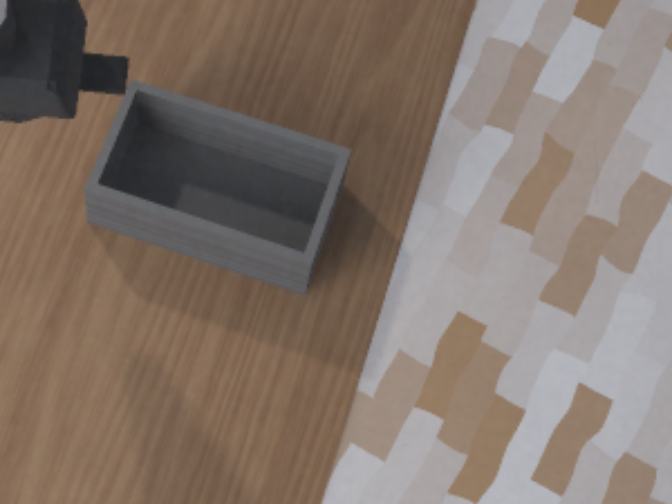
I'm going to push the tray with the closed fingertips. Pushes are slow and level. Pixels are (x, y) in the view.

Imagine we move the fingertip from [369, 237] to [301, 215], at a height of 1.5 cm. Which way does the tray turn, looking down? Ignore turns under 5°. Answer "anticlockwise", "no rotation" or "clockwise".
no rotation
